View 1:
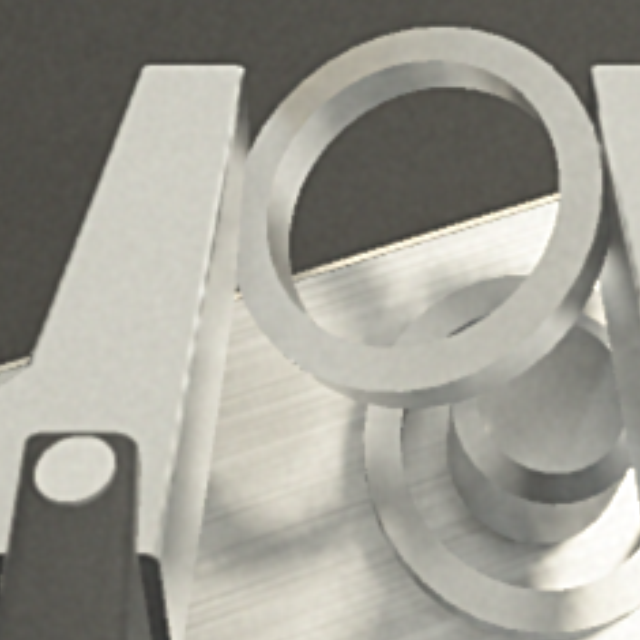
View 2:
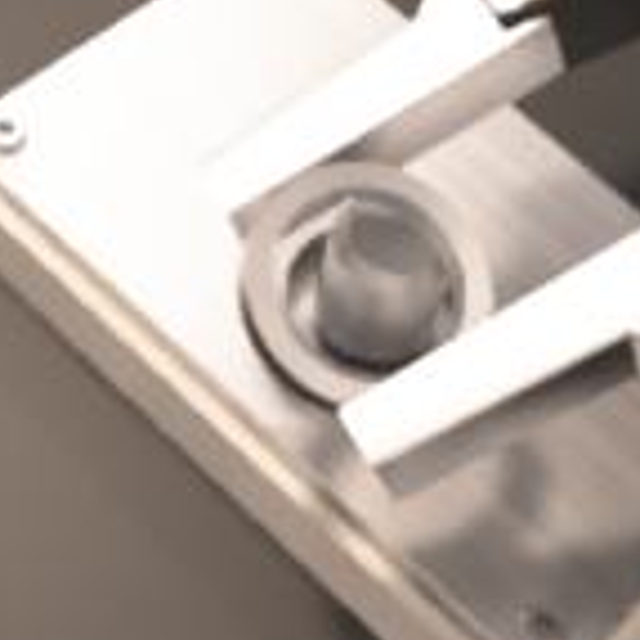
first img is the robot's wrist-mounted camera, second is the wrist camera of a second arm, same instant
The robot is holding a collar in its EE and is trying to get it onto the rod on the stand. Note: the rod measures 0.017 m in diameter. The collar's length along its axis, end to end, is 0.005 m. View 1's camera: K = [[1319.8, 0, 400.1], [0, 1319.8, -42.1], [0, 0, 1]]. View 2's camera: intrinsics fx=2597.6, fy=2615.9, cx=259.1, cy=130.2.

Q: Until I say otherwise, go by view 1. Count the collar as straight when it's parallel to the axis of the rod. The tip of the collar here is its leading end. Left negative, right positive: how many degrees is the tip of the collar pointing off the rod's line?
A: 18.4°
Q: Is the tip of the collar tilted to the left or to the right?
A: The tip is tilted to the right.
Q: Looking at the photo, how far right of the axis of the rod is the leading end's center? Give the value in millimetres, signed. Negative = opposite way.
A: -12.8
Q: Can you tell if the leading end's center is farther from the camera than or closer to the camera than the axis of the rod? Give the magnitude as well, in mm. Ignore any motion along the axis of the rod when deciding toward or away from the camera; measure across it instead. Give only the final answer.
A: Farther, 10.8 mm
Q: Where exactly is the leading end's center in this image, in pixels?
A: (426, 218)
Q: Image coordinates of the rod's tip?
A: (551, 393)
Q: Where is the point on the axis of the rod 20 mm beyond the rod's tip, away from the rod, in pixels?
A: (577, 309)
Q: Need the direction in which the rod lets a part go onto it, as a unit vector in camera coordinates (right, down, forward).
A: [0.00, 0.57, 0.82]
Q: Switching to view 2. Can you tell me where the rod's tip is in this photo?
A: (396, 234)
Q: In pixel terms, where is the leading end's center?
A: (358, 295)
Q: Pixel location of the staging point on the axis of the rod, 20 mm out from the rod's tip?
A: (425, 141)
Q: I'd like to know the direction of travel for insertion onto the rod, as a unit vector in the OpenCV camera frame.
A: [-0.14, 0.62, 0.77]
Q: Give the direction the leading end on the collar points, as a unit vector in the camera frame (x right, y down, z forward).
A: [-0.27, 0.35, 0.89]
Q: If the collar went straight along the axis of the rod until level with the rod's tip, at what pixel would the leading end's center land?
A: (349, 325)
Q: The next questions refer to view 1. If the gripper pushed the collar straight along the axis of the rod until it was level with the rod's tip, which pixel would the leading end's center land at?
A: (425, 249)
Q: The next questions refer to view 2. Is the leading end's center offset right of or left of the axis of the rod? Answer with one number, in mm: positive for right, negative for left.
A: -2.5
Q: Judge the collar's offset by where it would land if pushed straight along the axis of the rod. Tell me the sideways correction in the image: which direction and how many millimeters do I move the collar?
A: Right, 2.5 mm
